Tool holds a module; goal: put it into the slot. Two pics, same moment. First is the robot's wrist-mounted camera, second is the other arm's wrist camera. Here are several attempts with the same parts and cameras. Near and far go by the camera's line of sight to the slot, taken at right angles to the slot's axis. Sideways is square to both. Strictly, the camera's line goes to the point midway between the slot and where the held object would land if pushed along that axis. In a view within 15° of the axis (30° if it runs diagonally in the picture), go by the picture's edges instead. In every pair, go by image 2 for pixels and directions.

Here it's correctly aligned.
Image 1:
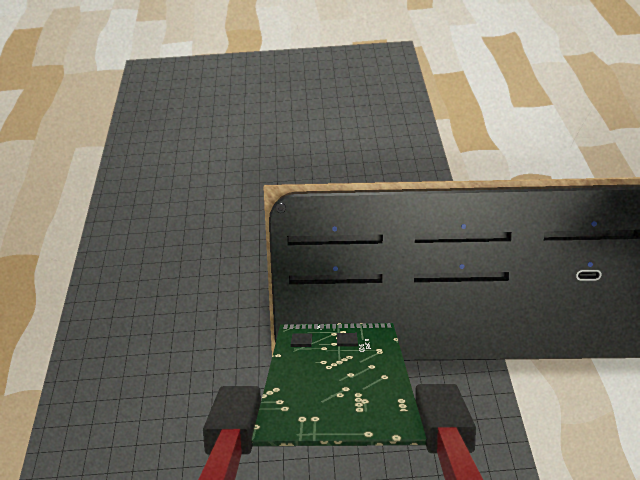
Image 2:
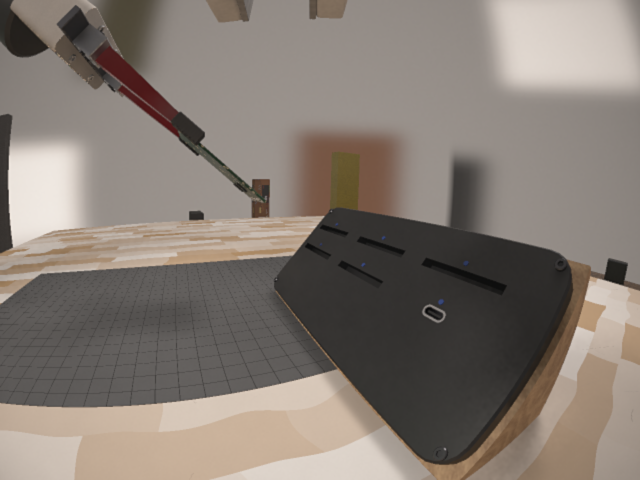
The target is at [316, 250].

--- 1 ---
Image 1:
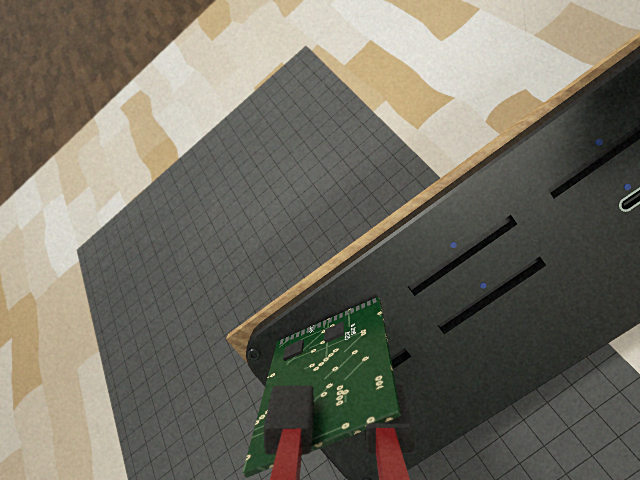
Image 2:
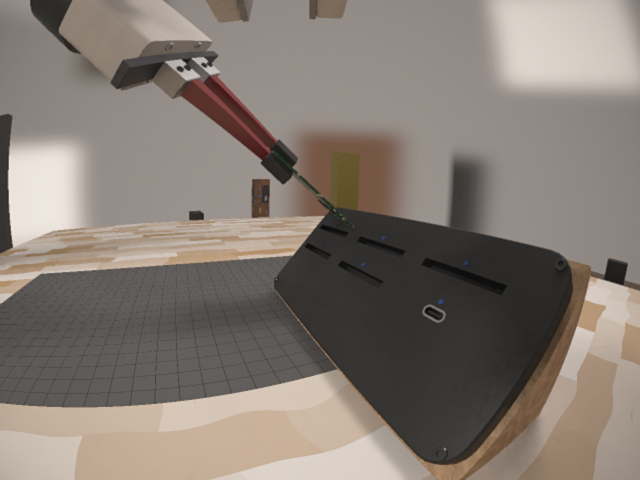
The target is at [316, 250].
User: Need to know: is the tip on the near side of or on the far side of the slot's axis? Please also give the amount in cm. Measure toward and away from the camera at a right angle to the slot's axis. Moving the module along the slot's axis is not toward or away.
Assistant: near side, 0.09 cm
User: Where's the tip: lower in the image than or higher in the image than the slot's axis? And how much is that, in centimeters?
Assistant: higher, 2.65 cm
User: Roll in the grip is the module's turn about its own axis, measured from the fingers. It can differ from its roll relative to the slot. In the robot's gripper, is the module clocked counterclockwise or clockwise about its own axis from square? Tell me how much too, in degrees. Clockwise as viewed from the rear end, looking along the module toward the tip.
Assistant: counterclockwise, 25°
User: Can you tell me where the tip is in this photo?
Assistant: [343, 220]

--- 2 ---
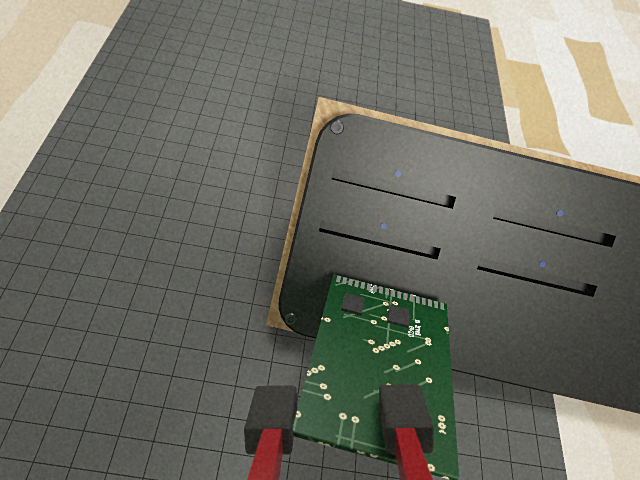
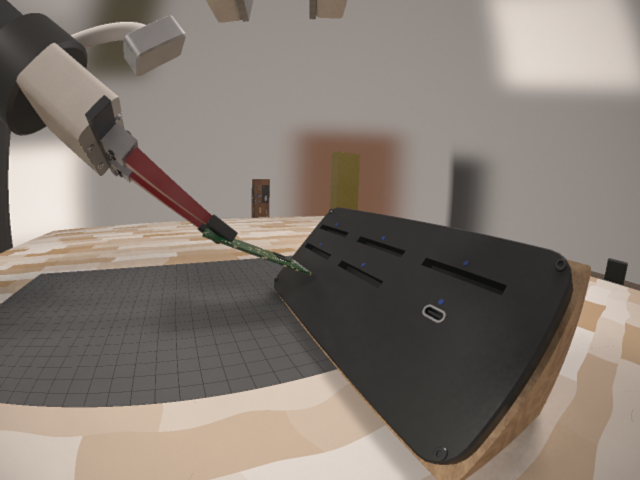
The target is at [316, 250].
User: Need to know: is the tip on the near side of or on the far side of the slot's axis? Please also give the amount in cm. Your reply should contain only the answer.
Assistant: near side, 0.75 cm
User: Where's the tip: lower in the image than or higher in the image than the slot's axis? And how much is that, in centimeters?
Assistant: lower, 1.43 cm
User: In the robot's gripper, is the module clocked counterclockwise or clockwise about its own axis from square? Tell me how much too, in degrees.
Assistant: clockwise, 13°
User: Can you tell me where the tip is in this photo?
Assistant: [301, 267]

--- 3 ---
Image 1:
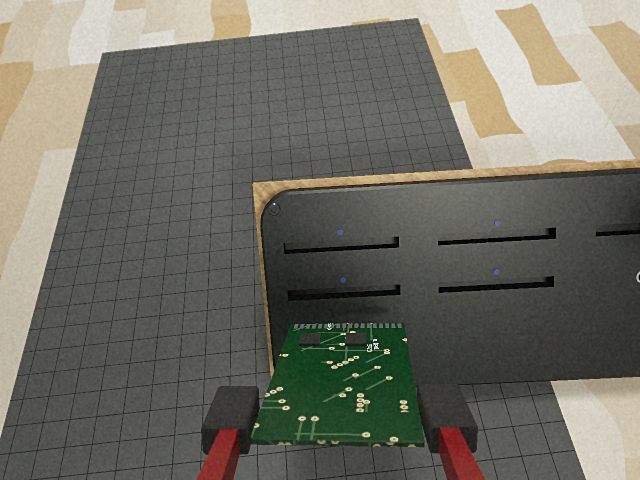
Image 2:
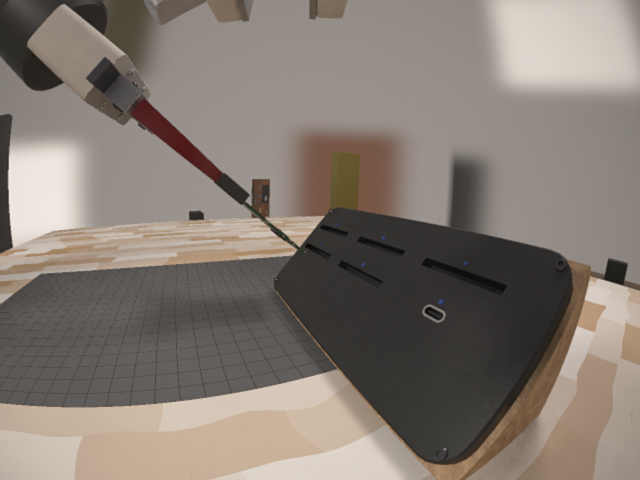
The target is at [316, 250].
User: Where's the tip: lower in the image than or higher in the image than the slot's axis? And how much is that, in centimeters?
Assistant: lower, 0.71 cm
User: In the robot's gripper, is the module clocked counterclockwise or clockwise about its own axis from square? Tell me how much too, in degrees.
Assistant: counterclockwise, 1°
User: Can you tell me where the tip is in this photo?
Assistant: [296, 247]

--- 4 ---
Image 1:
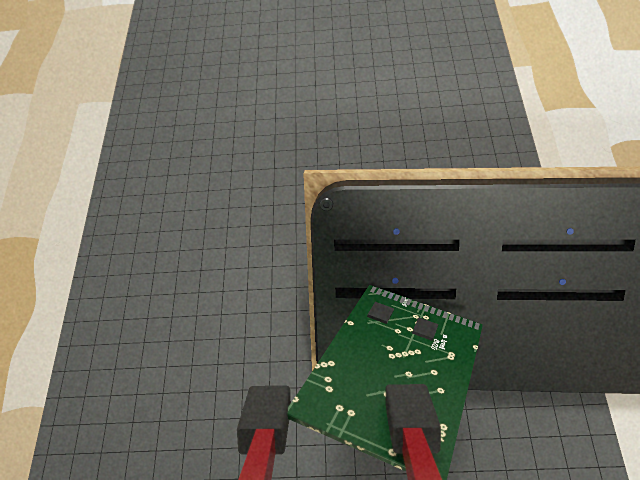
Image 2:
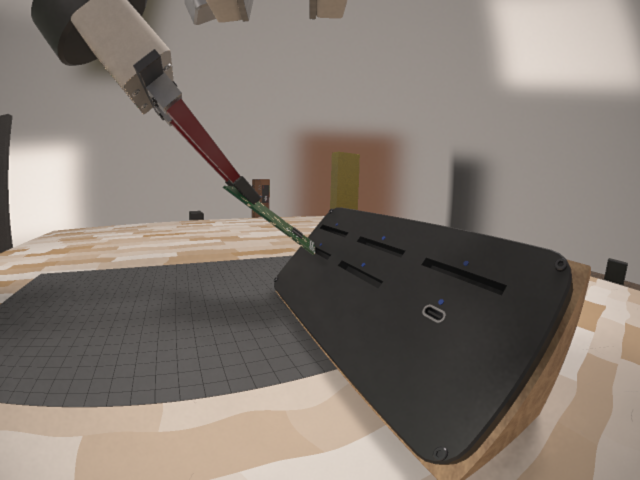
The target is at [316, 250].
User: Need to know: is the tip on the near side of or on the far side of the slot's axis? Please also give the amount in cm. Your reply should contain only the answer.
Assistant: near side, 0.89 cm
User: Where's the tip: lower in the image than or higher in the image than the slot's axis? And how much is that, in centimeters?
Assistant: lower, 0.01 cm
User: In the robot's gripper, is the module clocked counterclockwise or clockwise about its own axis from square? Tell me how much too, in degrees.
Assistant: clockwise, 11°
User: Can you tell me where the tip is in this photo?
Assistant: [313, 248]
